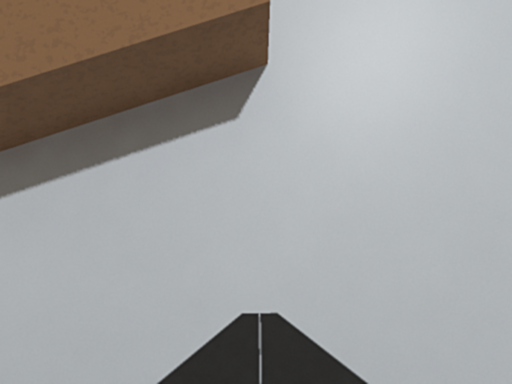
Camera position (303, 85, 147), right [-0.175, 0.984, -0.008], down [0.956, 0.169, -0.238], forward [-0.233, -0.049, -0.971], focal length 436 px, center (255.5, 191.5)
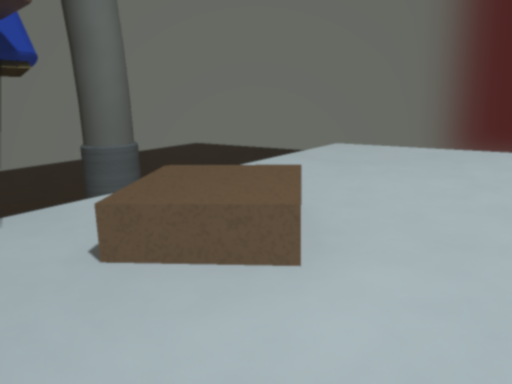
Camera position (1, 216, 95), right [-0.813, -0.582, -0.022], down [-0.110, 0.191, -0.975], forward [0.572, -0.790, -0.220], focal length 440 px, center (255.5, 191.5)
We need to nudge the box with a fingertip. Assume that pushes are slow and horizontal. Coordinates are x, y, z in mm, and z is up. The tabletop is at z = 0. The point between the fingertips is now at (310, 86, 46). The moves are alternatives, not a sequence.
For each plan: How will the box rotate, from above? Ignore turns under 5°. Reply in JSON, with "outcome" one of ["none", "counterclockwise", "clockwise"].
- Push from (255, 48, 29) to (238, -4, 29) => {"outcome": "clockwise"}
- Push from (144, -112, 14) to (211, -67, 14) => {"outcome": "counterclockwise"}
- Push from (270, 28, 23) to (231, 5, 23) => {"outcome": "none"}
